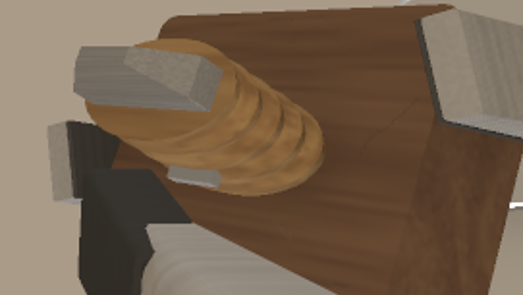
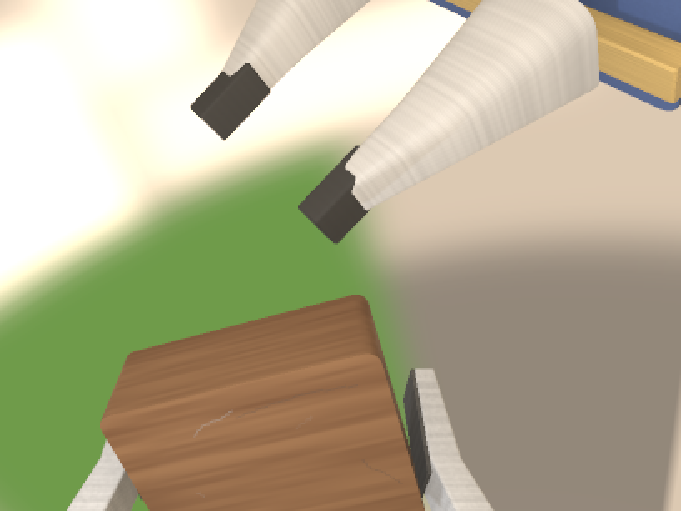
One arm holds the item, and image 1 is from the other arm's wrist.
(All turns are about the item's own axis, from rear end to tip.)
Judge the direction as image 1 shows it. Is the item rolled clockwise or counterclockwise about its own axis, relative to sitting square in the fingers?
Clockwise
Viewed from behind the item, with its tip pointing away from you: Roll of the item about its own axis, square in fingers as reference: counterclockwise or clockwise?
Counterclockwise
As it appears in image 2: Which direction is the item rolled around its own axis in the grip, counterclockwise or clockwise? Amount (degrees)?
Counterclockwise, 17.0 degrees
